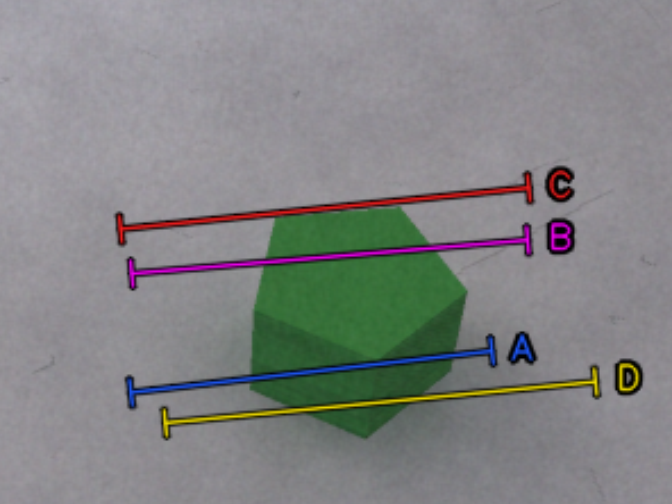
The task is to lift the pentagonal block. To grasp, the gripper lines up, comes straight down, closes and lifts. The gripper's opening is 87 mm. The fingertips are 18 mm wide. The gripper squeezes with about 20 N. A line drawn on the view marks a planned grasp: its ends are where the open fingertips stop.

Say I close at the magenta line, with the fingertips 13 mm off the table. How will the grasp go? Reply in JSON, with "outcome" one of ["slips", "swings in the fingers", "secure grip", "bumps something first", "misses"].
{"outcome": "secure grip"}
